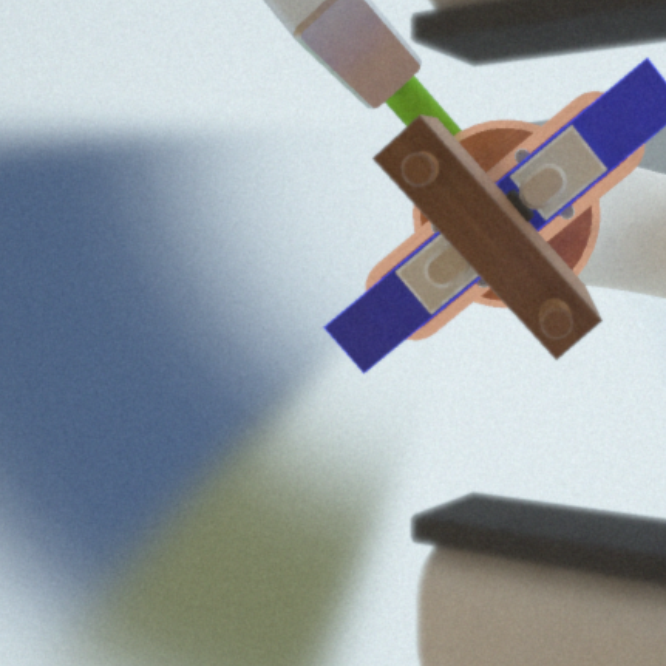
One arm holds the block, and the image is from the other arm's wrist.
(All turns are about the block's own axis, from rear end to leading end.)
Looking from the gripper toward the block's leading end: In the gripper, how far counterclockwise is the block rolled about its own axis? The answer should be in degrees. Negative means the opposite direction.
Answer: -2.1
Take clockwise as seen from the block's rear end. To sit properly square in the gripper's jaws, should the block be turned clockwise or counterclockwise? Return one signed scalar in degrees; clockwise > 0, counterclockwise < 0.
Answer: -2.1
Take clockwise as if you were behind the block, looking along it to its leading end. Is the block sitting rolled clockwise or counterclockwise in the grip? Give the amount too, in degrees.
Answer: 2.1 degrees clockwise
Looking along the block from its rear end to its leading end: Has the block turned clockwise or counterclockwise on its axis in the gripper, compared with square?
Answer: Clockwise
